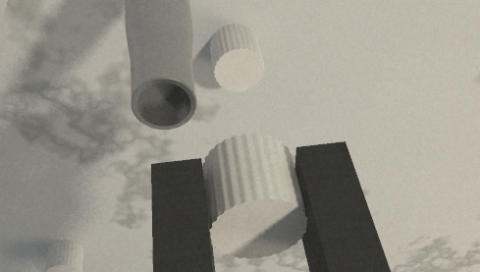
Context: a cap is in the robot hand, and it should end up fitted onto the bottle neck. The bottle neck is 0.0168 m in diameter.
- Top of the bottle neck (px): (164, 105)
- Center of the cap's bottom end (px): (247, 166)
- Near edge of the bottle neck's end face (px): (158, 78)
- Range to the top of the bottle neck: 13.6 cm
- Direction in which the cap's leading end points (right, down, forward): [-0.12, -0.79, 0.61]
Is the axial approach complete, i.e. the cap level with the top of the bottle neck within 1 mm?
No
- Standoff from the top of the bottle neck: 16.0 mm
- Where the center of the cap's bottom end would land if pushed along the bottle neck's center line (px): (239, 125)
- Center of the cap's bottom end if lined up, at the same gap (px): (167, 147)
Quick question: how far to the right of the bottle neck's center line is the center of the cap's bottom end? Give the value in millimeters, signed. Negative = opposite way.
+18.9
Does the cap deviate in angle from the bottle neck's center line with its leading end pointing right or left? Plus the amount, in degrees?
Right, 1 degree
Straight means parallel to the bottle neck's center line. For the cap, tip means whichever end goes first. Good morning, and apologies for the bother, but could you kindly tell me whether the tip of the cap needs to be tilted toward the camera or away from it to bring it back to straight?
Away
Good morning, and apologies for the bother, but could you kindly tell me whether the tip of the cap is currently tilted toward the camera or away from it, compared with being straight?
Toward
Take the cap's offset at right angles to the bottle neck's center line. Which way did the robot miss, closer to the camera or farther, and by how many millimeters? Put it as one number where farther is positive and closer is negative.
+9.8 mm
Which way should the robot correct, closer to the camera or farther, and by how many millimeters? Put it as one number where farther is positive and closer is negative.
-9.8 mm
